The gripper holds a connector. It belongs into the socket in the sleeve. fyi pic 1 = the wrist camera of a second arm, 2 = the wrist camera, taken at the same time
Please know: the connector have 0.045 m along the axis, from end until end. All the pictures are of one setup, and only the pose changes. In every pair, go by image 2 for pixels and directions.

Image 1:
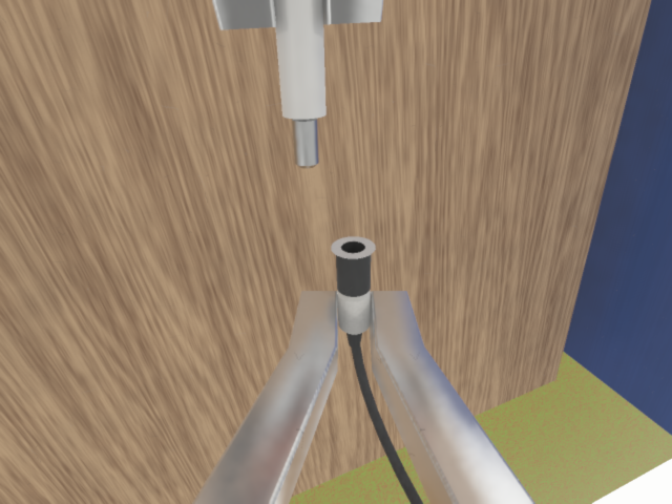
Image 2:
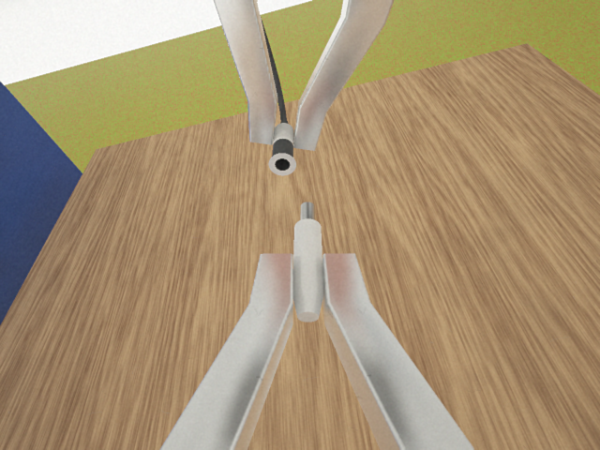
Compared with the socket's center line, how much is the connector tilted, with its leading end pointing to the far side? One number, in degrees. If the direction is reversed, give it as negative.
-1
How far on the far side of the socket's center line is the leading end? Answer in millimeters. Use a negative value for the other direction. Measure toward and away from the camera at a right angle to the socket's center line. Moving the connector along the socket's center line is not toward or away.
3.4
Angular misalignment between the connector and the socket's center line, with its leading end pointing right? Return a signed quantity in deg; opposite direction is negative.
1
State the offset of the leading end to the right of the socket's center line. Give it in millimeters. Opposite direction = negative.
9.7

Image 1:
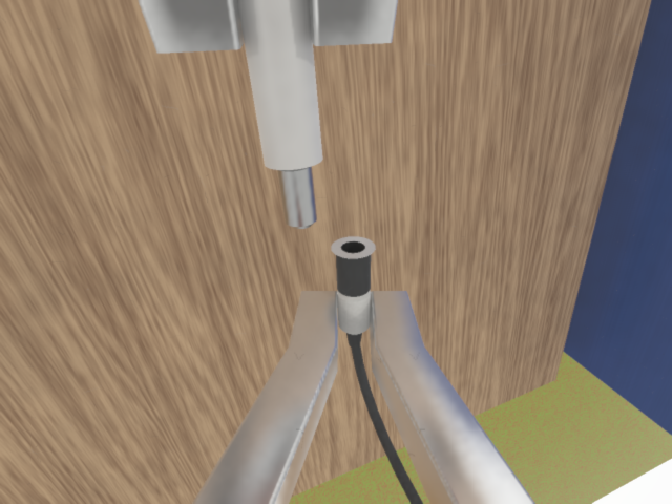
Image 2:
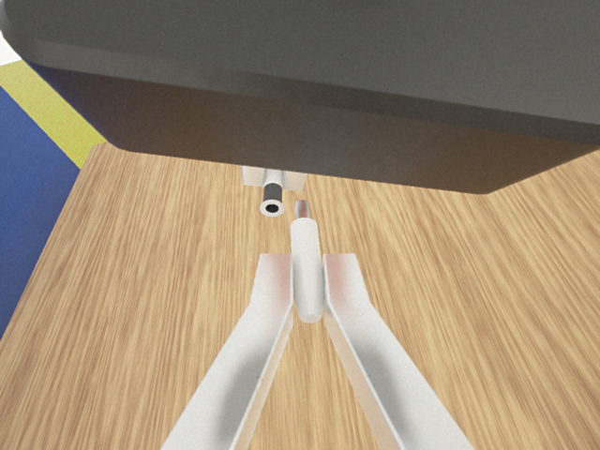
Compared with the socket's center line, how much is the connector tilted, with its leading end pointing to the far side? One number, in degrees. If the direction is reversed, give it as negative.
-1
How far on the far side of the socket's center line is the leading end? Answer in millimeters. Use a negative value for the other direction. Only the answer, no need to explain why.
-22.4
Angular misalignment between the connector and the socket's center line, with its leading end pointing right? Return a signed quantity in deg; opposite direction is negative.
-2
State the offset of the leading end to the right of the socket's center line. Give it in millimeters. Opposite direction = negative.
11.9

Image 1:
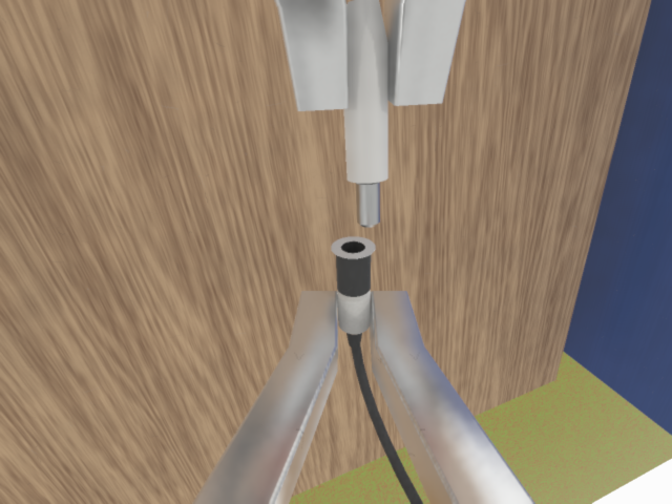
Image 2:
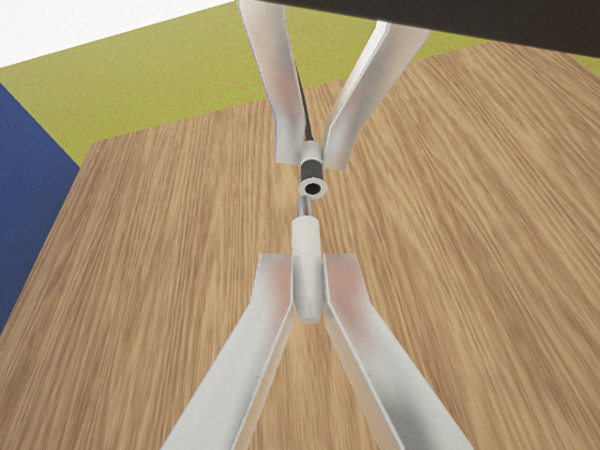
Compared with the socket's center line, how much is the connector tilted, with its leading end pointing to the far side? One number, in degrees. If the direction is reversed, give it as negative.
-7
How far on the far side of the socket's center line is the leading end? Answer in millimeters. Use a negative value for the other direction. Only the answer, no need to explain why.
-2.0
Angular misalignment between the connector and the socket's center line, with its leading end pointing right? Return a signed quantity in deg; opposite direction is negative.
0
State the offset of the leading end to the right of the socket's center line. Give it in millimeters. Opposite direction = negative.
-3.3

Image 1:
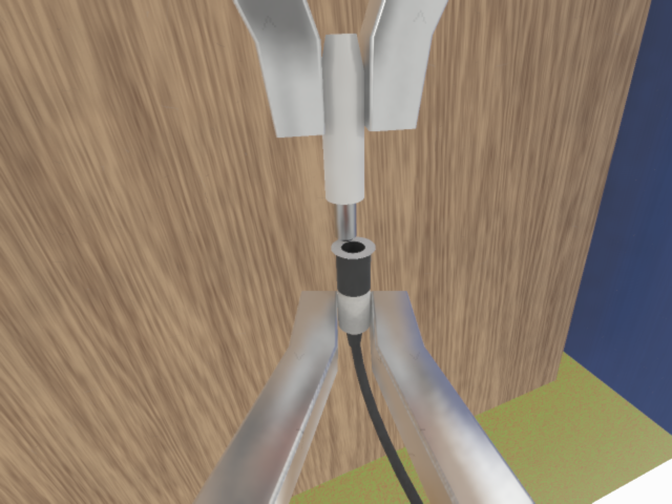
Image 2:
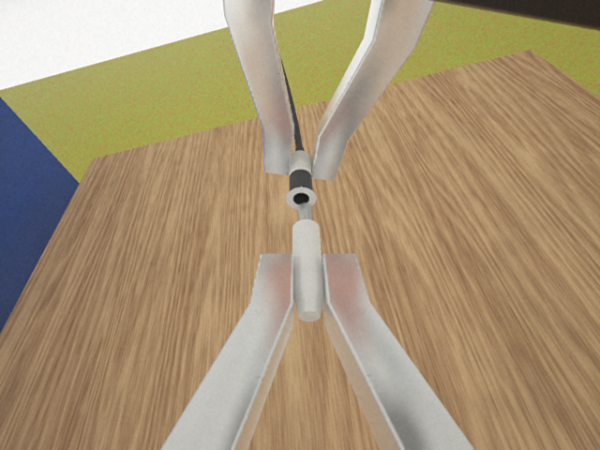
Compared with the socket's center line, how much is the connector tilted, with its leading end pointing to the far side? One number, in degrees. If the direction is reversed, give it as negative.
0
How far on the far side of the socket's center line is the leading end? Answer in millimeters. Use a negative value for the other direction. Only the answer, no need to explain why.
2.8
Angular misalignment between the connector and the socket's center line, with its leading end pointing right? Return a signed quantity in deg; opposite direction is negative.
0
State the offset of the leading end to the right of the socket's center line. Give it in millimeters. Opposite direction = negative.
1.2
